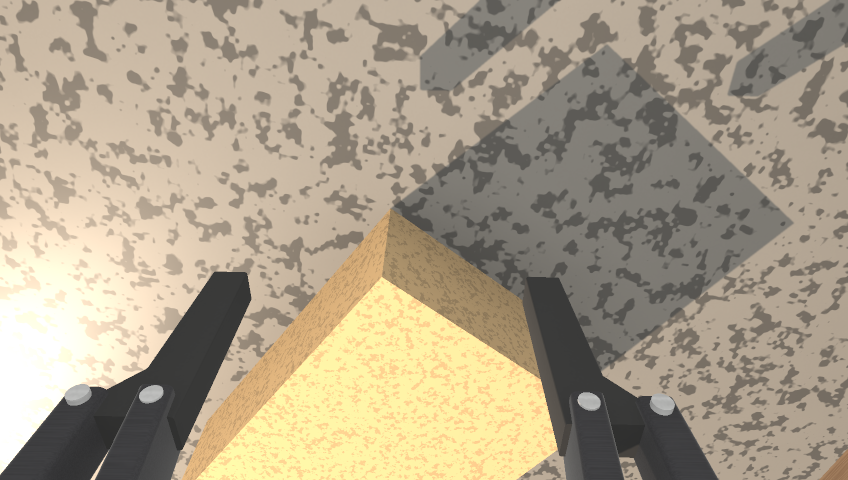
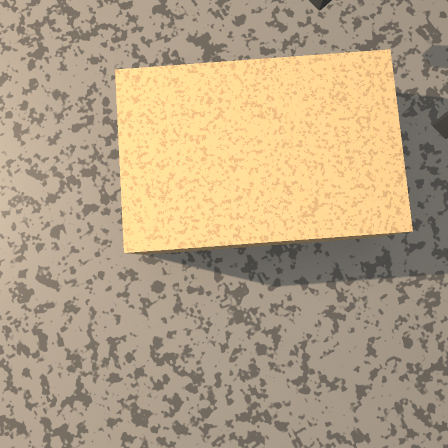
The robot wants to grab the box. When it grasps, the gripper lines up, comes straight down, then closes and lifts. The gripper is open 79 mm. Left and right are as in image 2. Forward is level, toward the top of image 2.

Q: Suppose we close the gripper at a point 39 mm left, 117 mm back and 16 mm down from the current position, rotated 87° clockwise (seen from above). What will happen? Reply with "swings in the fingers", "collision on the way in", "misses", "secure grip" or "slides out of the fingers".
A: collision on the way in
